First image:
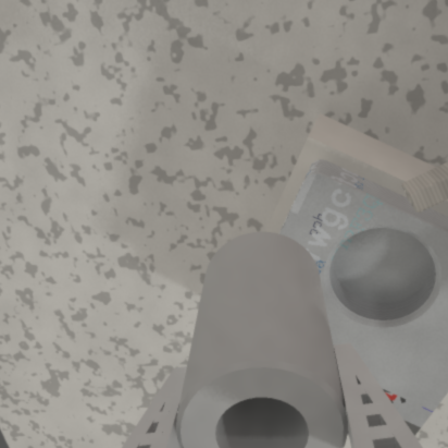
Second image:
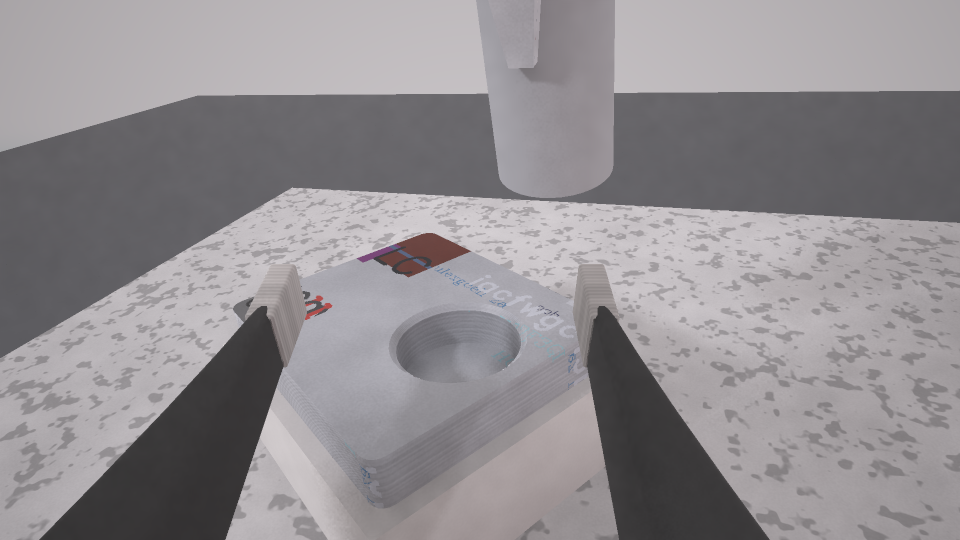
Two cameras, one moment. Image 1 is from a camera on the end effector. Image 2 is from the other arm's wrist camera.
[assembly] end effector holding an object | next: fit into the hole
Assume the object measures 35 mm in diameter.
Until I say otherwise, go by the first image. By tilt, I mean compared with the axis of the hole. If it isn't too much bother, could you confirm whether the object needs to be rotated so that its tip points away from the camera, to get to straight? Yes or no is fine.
No
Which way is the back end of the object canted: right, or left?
It's canted right.
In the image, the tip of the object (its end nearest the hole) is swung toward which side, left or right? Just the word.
left
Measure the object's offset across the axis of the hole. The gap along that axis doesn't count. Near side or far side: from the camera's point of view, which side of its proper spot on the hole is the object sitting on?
Near side
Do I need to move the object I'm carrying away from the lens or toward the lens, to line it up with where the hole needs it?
I need to move it away from the lens.
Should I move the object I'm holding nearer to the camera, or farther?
I should move it farther.
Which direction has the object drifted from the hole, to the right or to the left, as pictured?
It has drifted to the left.
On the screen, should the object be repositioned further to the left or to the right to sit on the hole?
It should be repositioned further to the right.
